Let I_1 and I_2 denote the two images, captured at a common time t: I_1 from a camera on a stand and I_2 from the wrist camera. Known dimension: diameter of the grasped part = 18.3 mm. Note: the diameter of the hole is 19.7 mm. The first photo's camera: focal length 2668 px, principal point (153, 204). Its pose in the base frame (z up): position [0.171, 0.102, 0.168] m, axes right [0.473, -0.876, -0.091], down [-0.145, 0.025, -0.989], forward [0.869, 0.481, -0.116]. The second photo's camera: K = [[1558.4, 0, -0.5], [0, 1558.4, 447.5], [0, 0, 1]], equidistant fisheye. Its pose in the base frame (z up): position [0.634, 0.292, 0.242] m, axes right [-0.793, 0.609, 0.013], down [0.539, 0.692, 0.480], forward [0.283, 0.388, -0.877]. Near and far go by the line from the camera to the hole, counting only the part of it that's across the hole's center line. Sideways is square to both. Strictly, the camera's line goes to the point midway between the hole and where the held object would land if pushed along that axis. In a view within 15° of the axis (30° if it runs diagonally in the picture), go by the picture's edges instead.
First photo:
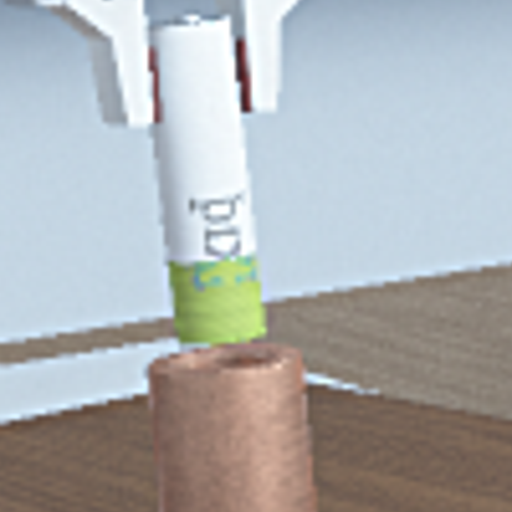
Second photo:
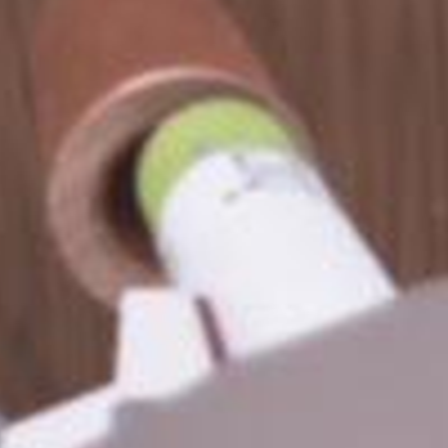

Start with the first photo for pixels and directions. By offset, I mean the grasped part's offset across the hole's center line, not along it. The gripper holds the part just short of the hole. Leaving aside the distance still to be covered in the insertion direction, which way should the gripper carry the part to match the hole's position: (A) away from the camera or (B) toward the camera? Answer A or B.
A
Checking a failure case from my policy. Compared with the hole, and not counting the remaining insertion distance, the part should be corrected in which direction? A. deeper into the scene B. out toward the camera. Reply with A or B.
A
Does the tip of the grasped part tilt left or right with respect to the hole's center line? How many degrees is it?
Right, 2°
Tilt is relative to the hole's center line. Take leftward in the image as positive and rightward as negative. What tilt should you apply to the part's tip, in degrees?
2°
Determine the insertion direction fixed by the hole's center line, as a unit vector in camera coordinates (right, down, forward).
[0.09, 0.99, 0.12]
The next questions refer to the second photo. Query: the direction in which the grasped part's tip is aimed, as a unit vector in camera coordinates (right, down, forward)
[-0.04, -0.48, 0.87]
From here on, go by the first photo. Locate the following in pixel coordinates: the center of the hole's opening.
(224, 358)
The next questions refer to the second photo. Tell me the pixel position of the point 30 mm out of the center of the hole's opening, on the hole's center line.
(225, 306)
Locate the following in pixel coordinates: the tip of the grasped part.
(218, 177)
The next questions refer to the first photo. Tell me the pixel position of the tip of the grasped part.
(221, 337)
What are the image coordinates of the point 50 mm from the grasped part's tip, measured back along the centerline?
(192, 95)
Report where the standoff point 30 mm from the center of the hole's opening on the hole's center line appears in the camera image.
(211, 214)
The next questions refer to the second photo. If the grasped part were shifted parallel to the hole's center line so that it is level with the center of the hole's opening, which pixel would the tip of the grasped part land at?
(212, 162)
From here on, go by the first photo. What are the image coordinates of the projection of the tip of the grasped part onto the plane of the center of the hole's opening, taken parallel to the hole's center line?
(223, 363)
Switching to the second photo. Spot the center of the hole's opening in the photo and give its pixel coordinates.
(187, 204)
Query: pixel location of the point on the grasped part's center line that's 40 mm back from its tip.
(293, 323)
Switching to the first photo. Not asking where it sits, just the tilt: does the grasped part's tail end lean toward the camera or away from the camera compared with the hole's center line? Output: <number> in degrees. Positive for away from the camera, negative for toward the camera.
-1
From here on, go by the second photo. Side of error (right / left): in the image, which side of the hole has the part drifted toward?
Right
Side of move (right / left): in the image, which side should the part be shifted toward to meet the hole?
Left
